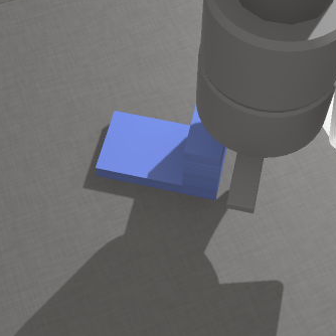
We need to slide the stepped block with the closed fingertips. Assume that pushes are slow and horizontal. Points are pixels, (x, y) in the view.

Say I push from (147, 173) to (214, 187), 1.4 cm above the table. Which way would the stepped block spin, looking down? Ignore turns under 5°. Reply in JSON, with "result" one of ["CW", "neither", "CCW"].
{"result": "CCW"}
